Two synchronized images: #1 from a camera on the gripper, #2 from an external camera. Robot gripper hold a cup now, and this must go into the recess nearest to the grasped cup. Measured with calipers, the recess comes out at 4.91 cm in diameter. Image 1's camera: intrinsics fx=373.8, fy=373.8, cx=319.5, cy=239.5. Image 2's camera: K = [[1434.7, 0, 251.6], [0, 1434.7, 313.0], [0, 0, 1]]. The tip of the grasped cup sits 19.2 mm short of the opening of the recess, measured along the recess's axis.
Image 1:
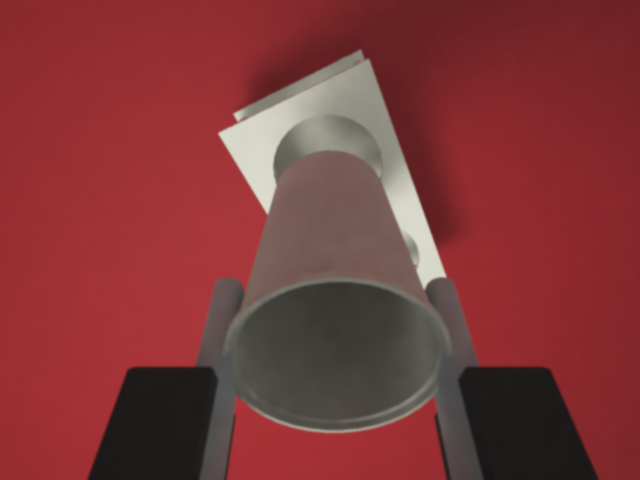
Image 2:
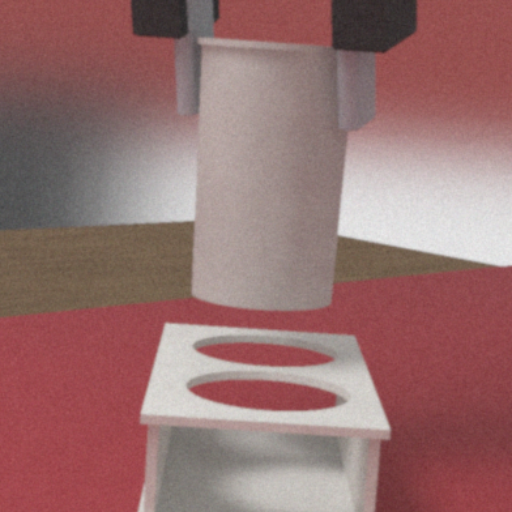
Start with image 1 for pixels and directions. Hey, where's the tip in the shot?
(329, 204)

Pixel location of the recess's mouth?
(327, 170)

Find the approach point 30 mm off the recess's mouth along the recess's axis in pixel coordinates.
(329, 200)

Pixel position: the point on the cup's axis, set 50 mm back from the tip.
(332, 279)

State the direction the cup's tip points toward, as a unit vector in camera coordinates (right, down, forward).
[0.00, -0.54, 0.84]

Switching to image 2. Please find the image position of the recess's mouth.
(265, 350)

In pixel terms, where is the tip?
(261, 296)

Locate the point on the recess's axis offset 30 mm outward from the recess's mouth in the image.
(271, 262)

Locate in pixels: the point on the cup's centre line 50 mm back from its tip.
(272, 144)

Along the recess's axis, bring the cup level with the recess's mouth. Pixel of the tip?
(257, 353)

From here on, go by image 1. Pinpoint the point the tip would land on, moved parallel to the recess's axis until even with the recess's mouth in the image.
(328, 185)

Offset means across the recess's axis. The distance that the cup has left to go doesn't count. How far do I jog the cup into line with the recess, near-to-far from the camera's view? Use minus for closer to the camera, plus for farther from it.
-6.9 mm

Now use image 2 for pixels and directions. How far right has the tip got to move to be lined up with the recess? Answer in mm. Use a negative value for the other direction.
+2.5

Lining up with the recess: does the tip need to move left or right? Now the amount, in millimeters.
right, 2.5 mm
